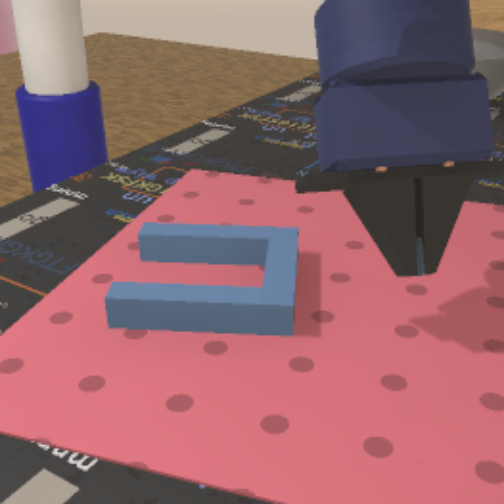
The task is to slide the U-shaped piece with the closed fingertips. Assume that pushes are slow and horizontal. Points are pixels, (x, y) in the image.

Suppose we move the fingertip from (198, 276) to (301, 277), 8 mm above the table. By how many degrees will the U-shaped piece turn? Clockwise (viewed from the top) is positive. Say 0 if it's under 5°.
0
